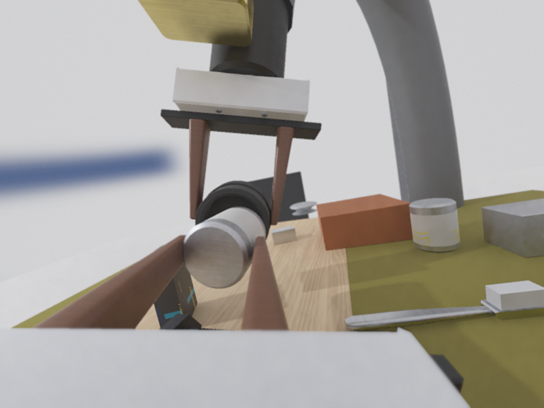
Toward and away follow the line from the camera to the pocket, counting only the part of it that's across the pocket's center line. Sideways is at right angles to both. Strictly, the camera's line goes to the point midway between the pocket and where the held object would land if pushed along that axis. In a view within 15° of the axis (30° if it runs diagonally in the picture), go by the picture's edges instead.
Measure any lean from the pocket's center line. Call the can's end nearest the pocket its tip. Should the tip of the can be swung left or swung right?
It should be swung left.

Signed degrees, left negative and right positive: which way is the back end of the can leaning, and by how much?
-11°

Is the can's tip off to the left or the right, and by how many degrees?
The right, 11°

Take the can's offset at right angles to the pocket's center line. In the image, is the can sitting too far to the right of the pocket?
Yes

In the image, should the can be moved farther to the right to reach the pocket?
No

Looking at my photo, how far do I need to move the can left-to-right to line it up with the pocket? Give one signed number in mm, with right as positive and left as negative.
-7.4 mm
